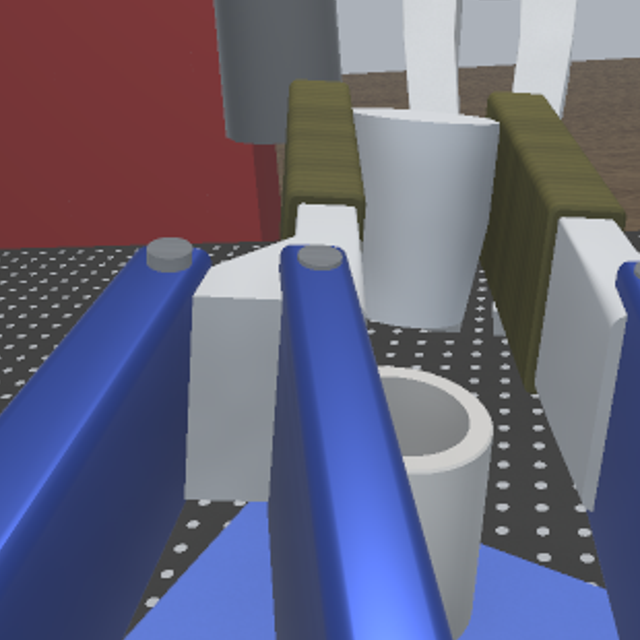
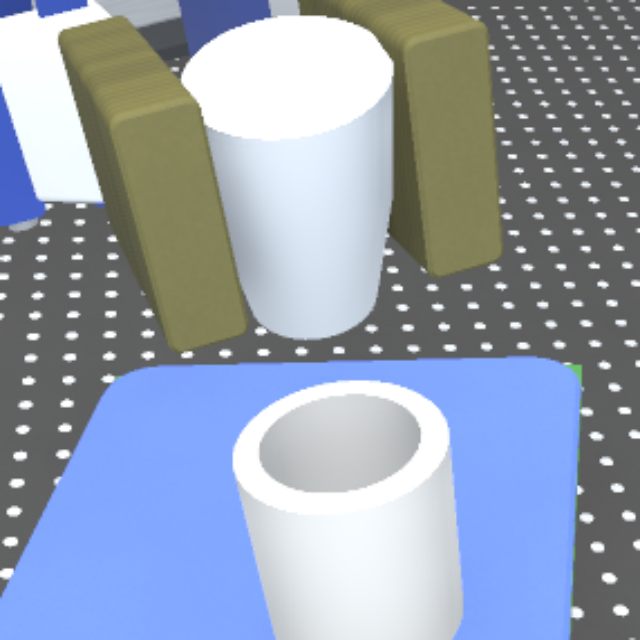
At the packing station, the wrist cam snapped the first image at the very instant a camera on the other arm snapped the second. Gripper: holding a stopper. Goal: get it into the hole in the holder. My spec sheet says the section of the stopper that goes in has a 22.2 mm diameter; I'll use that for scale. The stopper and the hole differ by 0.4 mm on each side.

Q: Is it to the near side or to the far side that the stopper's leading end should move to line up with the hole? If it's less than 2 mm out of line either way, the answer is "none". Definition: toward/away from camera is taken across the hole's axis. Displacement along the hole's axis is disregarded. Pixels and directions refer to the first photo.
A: far side

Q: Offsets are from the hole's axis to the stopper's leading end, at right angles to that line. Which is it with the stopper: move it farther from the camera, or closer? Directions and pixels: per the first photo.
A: Move it farther from the camera, 4.7 mm.

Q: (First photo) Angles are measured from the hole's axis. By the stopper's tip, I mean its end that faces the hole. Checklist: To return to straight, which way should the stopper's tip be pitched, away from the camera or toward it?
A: The tip should be pitched 11° away from the camera.

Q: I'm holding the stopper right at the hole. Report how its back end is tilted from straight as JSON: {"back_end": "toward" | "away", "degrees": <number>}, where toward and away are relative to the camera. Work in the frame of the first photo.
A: {"back_end": "away", "degrees": 11}

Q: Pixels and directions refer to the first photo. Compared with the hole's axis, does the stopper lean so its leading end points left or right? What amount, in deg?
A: 1 deg right

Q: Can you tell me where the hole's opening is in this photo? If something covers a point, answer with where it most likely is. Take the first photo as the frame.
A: (399, 413)

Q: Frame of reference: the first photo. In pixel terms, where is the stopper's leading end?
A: (408, 312)

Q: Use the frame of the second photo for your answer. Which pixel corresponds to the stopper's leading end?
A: (313, 295)

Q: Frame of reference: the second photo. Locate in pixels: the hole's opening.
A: (339, 441)

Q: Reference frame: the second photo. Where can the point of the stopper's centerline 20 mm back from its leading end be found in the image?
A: (296, 159)

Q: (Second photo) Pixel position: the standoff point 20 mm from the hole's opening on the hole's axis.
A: (318, 314)

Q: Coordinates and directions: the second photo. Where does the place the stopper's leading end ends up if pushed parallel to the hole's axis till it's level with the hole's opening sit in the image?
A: (334, 422)

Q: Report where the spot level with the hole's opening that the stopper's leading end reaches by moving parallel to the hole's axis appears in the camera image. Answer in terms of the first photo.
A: (397, 430)
